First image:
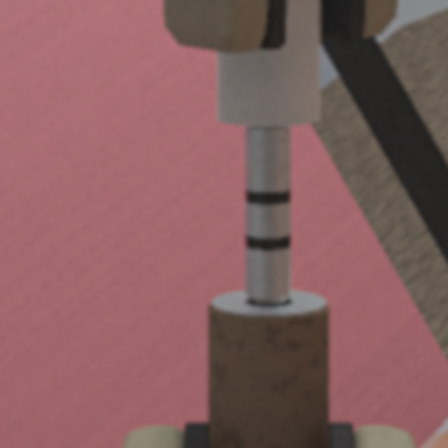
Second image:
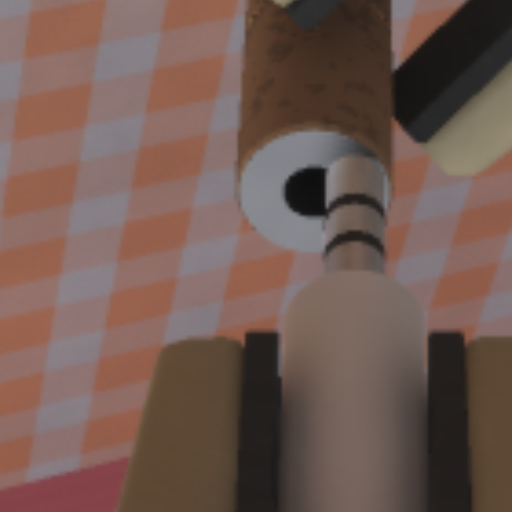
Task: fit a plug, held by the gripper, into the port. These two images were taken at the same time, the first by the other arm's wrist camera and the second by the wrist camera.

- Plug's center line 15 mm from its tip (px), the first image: (268, 106)
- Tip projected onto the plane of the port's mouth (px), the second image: (355, 165)
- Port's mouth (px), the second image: (314, 191)
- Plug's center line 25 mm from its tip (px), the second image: (353, 463)
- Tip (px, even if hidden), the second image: (355, 173)
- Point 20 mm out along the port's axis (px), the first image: (268, 48)
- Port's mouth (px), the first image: (268, 302)
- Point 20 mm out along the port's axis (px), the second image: (309, 417)
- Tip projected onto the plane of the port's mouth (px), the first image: (268, 311)
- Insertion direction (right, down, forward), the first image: [0.00, 1.00, 0.02]
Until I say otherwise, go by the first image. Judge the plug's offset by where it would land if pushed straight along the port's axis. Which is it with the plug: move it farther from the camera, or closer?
Move it farther from the camera, 3.1 mm.
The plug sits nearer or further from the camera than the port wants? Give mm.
Nearer, 3.1 mm.
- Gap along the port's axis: 0.8 mm
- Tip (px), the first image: (268, 300)
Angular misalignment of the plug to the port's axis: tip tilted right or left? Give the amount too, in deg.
0°
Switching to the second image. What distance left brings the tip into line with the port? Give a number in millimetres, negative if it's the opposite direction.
2.4
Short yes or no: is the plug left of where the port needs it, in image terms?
No
